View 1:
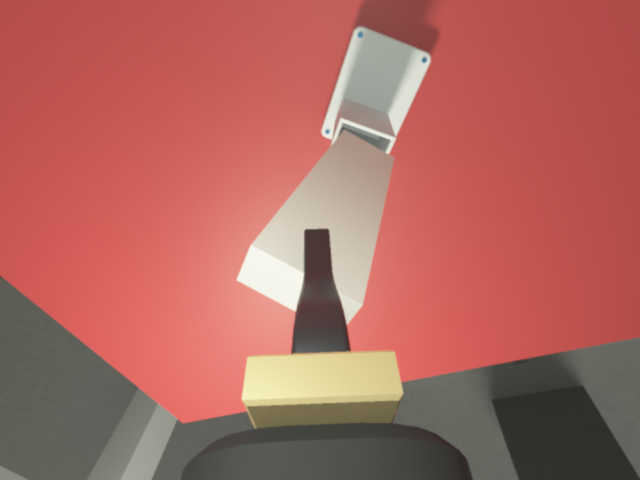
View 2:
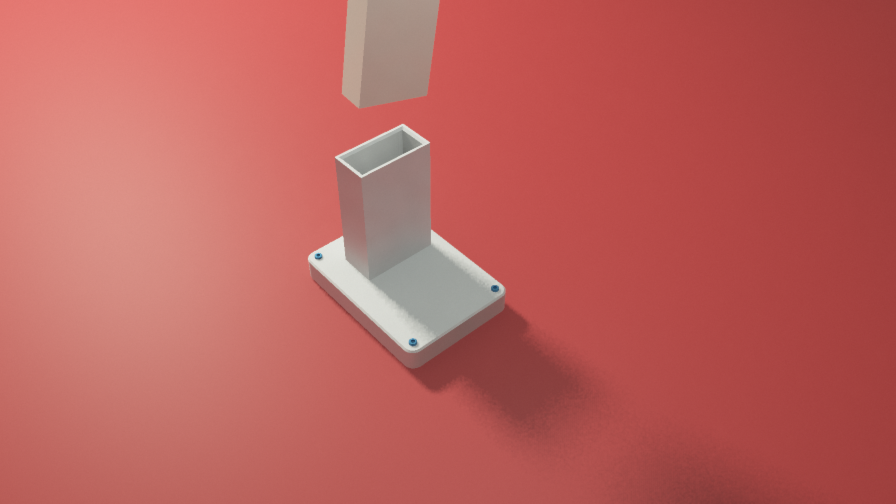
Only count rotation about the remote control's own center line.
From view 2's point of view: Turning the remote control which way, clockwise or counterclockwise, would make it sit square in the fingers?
Counterclockwise
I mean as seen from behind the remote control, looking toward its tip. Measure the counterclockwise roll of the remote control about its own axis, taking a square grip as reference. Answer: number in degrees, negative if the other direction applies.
-23
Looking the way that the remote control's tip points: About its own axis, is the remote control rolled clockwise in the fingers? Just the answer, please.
Yes
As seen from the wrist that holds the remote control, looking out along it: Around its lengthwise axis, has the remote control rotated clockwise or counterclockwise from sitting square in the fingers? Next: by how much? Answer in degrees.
Clockwise, 23 degrees
